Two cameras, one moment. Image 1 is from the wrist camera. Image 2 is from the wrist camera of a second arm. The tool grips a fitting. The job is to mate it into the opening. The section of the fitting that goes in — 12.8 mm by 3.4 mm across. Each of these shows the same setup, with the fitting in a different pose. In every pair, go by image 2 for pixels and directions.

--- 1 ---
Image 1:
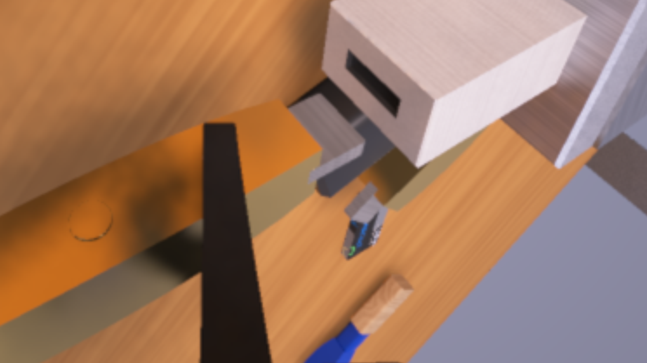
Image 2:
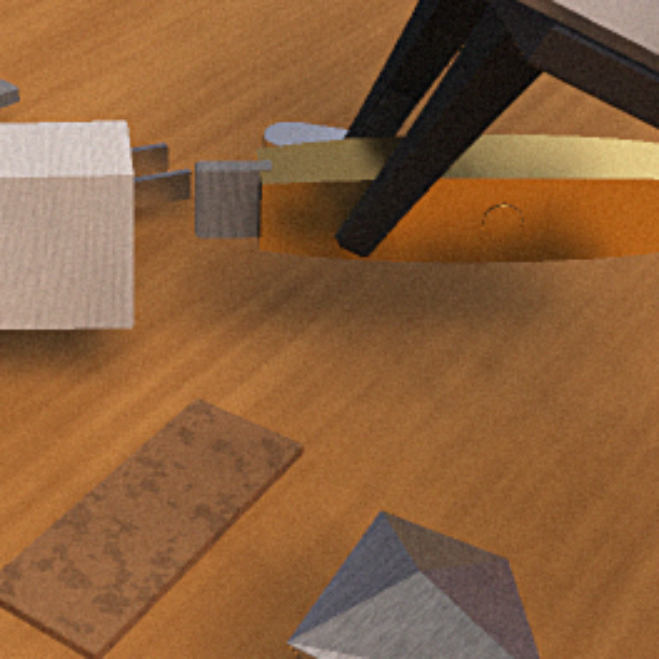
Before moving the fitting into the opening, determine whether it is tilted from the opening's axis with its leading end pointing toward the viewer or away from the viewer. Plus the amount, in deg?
Away, 2°

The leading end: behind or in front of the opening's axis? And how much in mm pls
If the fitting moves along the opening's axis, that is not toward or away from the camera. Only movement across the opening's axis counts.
In front, 2 mm

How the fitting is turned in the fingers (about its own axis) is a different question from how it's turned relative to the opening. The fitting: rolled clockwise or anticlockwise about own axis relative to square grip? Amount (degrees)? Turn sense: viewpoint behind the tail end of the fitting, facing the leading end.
0°

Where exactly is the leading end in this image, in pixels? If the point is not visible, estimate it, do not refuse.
(195, 199)

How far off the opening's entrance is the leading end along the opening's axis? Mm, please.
11 mm

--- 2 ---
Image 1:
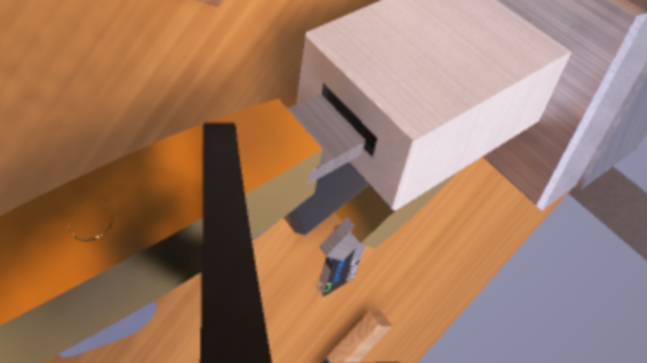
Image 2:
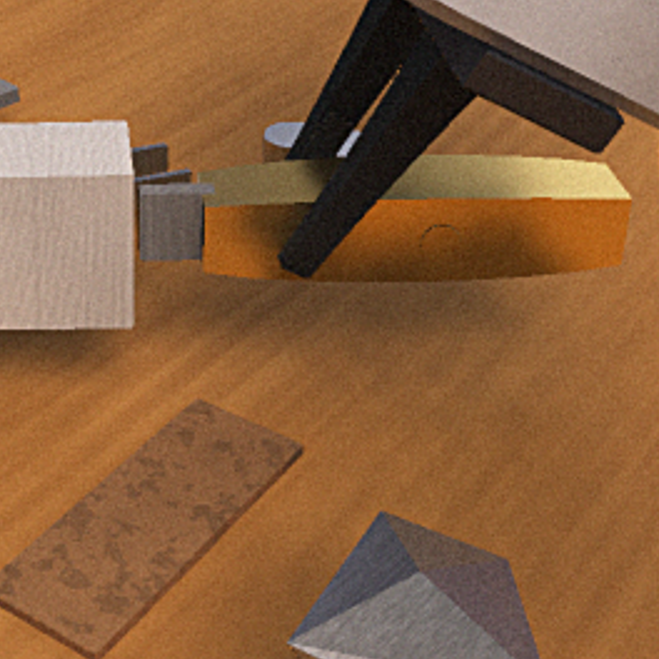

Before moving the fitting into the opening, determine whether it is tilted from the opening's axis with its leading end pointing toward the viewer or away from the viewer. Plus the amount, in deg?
0°

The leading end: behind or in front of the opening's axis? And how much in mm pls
0 mm

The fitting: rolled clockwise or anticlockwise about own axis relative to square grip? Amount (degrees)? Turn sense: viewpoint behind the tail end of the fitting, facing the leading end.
0°

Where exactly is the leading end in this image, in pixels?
(139, 223)

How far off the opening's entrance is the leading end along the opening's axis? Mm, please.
1 mm

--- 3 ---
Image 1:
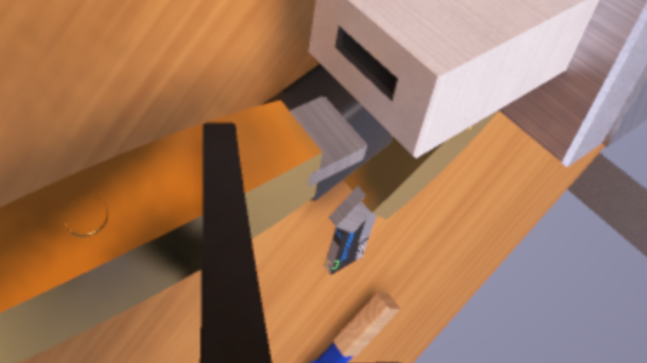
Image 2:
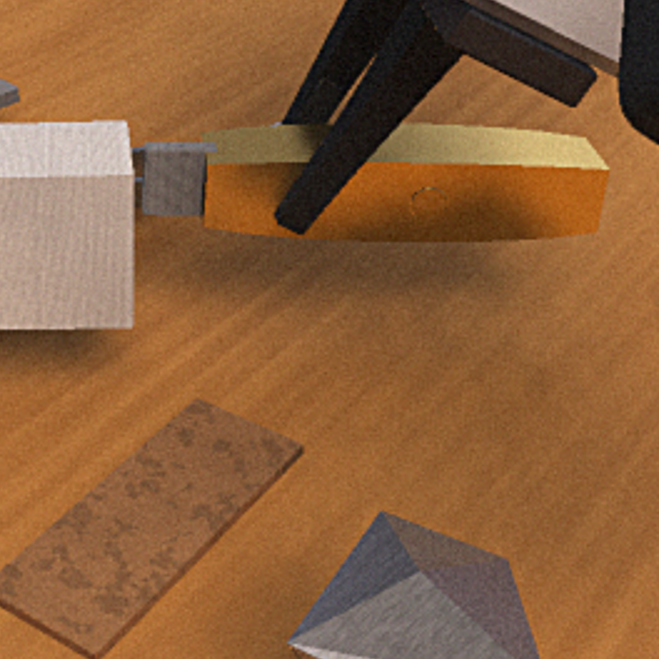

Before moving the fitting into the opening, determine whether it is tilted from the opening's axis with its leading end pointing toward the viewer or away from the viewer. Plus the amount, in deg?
Toward, 2°

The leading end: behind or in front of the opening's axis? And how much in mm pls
Behind, 11 mm

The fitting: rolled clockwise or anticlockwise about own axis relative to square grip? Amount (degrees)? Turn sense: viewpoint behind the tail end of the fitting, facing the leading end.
0°

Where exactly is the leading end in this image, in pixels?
(143, 178)

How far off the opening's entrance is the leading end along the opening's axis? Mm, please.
3 mm

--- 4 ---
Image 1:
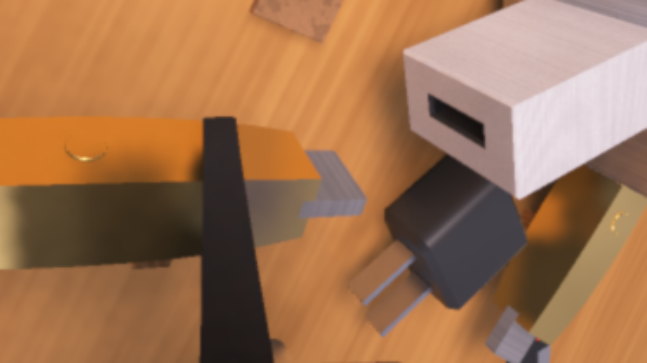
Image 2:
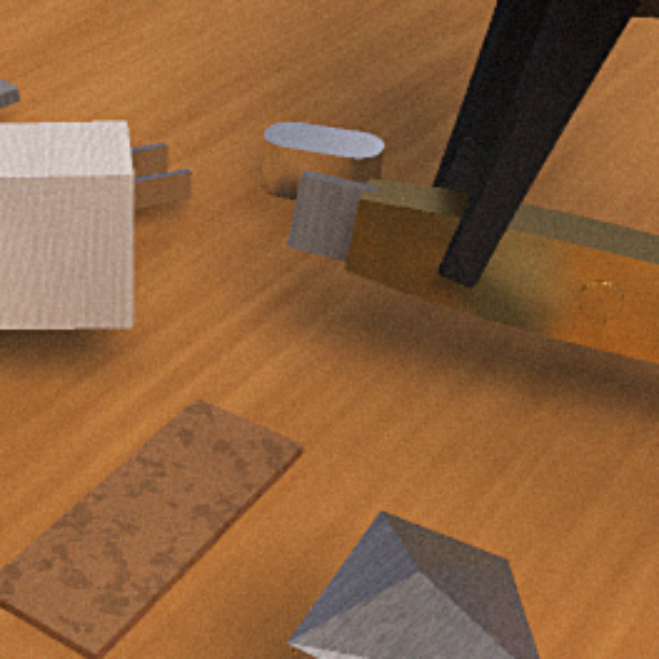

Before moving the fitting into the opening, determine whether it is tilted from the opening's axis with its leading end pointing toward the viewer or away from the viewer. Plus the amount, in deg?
Away, 15°

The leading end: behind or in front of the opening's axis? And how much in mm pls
In front, 1 mm

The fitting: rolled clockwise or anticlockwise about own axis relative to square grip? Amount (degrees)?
Anticlockwise, 13°

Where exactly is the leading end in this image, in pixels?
(295, 208)

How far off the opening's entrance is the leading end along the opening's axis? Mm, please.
27 mm

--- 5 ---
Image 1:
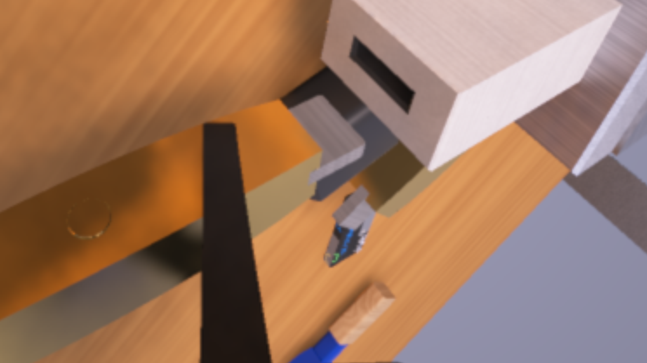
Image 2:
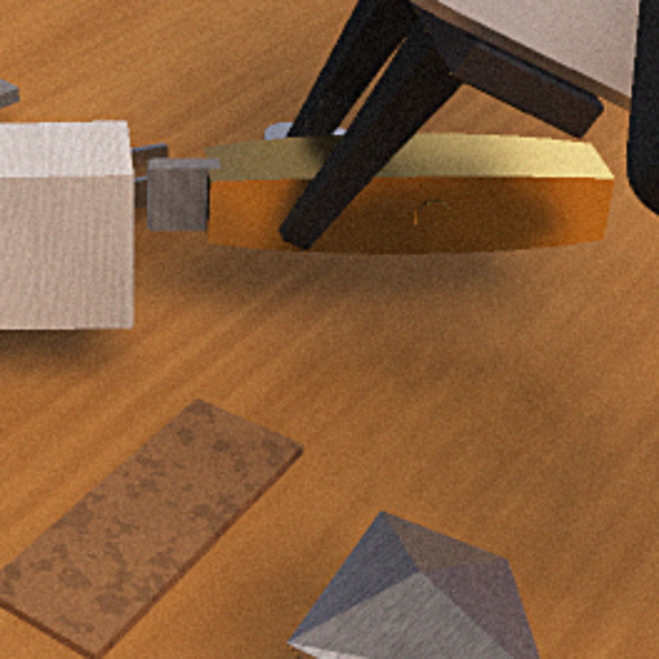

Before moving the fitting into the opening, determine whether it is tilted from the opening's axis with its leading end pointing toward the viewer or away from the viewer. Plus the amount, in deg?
0°

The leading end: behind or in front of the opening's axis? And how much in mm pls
Behind, 13 mm

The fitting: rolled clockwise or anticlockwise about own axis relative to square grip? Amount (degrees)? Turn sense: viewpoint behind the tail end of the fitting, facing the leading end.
0°

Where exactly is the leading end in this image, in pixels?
(148, 195)

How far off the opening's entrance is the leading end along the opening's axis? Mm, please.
4 mm
